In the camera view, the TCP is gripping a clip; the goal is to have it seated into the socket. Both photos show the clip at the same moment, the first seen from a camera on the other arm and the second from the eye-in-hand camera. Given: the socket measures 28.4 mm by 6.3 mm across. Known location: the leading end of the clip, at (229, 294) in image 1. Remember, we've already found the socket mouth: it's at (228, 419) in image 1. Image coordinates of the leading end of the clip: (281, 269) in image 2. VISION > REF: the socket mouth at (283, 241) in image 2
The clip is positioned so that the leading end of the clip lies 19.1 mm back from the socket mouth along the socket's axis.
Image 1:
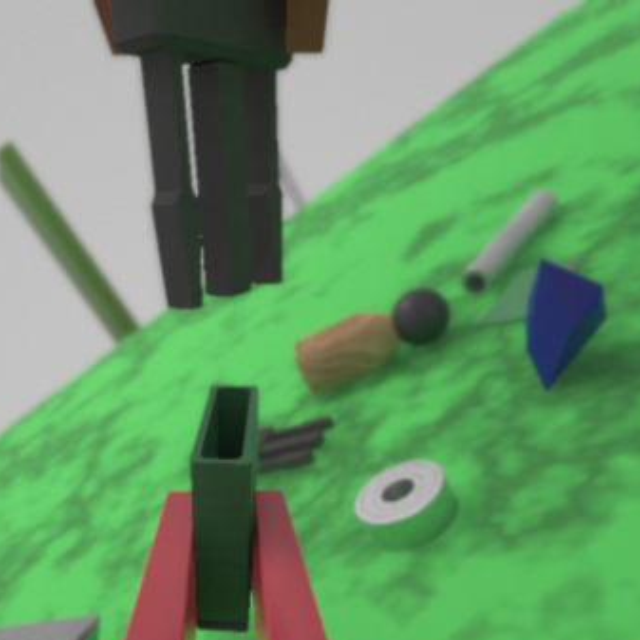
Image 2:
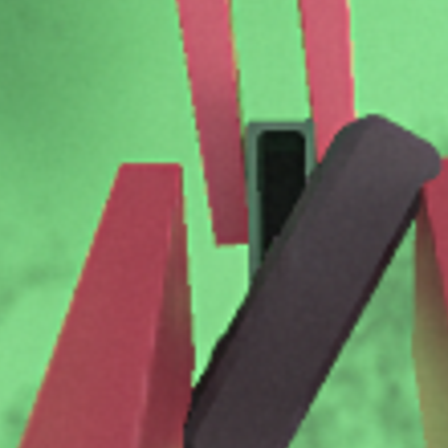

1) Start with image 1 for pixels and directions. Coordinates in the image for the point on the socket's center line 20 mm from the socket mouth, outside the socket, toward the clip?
(227, 294)
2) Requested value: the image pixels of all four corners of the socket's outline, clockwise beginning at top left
(217, 387), (251, 388), (242, 459), (199, 458)
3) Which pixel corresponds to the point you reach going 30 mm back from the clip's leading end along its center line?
(213, 55)
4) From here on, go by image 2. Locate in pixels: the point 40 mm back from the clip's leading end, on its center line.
(308, 297)
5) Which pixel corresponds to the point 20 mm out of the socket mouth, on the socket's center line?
(280, 235)
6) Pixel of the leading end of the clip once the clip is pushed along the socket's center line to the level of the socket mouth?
(284, 270)
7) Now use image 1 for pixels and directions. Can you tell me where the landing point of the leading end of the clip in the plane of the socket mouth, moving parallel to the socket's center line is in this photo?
(229, 410)
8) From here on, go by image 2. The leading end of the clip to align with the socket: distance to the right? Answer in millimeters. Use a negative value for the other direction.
0
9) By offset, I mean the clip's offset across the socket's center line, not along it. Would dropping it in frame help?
No
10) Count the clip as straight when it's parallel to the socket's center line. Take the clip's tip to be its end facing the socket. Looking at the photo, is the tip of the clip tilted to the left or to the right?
To the left.
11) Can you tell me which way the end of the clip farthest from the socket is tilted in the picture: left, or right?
Right
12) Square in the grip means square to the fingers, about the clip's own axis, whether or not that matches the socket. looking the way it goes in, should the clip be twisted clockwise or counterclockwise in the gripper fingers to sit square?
counterclockwise
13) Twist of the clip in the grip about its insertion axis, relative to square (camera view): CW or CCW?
CW
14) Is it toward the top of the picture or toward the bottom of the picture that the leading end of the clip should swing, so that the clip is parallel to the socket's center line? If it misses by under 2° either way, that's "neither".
down
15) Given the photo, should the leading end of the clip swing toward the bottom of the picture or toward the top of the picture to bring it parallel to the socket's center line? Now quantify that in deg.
down, 4°
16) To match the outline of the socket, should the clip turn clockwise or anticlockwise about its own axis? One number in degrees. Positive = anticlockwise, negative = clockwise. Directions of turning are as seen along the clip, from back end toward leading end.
30
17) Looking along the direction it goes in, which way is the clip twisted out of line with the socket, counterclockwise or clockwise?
It's twisted 30° clockwise out of line.
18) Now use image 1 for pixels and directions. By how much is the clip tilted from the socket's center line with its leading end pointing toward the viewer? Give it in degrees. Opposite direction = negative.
4
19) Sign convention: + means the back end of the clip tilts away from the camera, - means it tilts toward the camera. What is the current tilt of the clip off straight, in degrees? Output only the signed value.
+4
